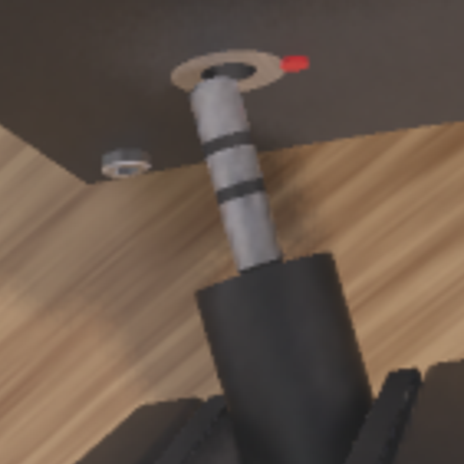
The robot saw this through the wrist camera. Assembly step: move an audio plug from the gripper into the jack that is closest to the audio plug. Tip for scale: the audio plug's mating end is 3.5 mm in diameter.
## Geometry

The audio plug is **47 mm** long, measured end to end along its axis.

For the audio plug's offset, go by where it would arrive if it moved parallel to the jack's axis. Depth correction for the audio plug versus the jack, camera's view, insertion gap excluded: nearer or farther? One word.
farther

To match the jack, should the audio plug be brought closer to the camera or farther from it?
Farther

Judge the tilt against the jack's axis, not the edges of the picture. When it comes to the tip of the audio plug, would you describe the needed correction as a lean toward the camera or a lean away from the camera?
Away

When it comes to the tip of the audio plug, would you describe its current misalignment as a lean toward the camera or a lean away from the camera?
Toward

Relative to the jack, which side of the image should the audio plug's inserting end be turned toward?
Right

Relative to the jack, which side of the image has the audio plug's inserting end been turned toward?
Left

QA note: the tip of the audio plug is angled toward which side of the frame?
Left

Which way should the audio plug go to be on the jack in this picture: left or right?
right
